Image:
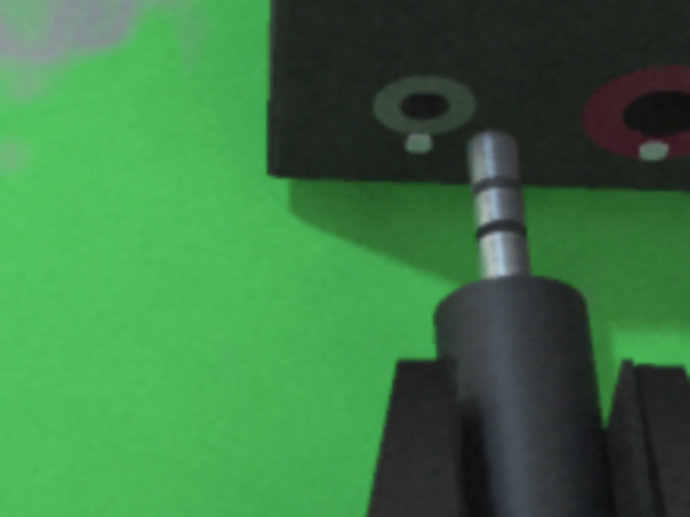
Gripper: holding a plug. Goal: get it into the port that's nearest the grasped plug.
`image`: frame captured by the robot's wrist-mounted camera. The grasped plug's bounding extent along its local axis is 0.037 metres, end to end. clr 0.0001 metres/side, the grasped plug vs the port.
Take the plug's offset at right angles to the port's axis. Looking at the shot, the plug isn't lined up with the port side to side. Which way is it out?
Right
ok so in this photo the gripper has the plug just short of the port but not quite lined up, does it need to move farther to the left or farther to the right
farther to the left
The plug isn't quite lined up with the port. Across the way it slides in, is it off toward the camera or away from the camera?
toward
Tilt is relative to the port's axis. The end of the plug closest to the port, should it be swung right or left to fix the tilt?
It should be swung right.
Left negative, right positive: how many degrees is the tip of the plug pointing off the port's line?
-2°
